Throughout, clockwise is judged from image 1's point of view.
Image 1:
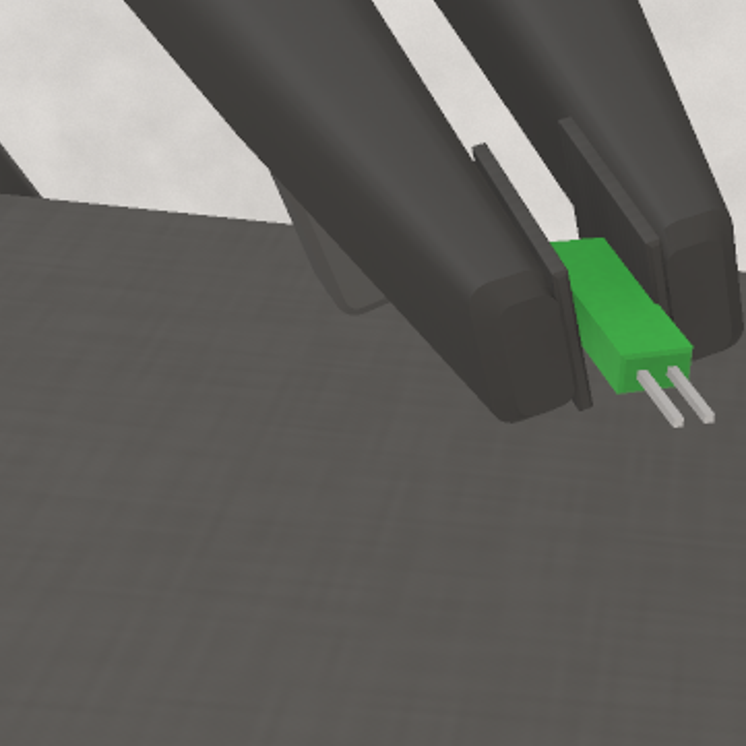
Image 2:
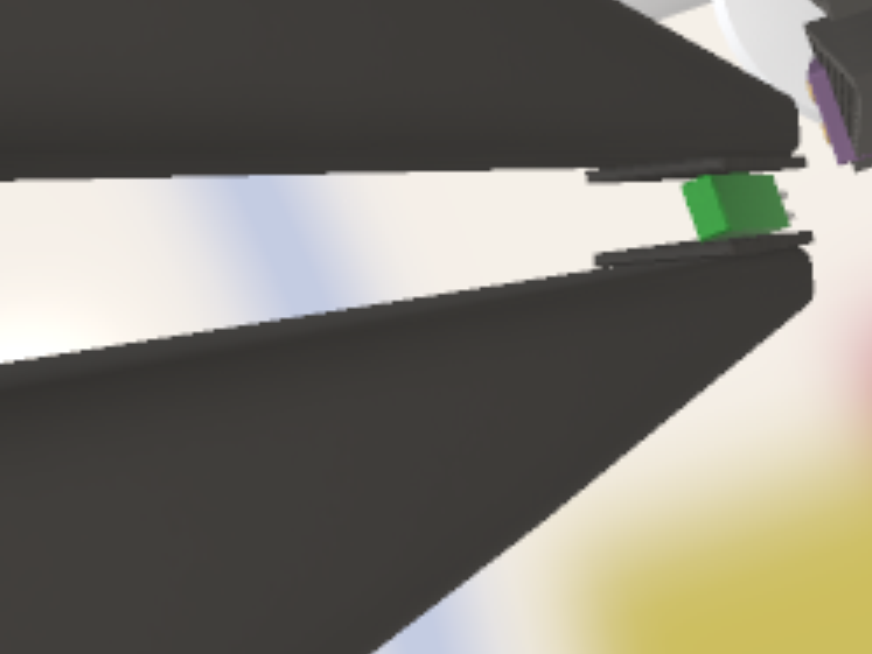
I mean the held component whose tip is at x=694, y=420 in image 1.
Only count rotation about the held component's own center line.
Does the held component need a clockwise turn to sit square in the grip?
no
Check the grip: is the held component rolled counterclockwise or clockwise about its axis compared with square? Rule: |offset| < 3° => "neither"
clockwise
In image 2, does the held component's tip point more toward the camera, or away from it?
away
